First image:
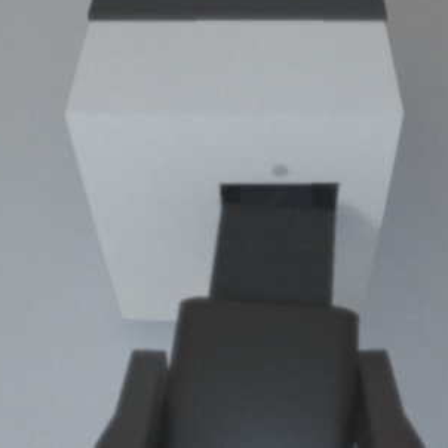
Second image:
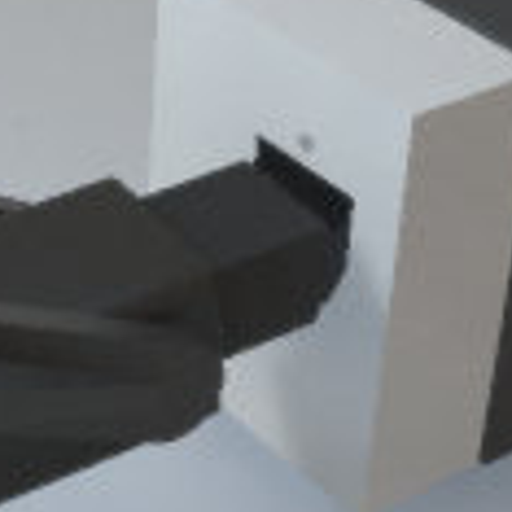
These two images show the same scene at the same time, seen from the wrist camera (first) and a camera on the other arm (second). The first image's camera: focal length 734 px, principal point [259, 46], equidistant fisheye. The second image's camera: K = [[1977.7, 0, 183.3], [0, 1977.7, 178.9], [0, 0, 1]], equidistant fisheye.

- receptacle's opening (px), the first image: [278, 215]
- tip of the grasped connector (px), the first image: [278, 232]
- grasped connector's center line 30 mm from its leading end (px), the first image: [258, 438]
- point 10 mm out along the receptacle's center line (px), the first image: [279, 276]
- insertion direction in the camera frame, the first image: [0.00, -0.64, 0.76]
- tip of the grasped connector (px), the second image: [288, 244]
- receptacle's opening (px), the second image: [299, 223]
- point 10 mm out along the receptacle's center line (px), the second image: [225, 251]
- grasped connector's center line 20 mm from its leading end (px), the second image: [126, 308]
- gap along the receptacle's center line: 0.1 cm
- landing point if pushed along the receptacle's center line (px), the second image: [297, 241]
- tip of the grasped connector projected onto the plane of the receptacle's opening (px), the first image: [278, 225]

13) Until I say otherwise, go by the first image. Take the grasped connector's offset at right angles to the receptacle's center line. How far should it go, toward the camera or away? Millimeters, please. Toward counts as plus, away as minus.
+2 mm

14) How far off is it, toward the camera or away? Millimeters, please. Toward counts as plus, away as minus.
-2 mm

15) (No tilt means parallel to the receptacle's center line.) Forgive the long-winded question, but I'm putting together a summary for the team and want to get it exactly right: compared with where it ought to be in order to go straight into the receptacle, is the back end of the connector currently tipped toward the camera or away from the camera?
Away

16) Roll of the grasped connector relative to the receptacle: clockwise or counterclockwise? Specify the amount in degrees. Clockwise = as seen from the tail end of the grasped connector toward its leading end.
counterclockwise, 1 deg

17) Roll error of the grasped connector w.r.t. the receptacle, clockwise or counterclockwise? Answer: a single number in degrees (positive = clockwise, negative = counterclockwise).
-1

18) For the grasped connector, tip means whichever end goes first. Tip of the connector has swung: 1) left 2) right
2

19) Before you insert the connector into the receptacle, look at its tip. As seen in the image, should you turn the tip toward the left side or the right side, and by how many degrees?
The left side, 5 degrees

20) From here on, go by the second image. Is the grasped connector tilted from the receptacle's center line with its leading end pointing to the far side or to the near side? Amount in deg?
near side, 7 deg
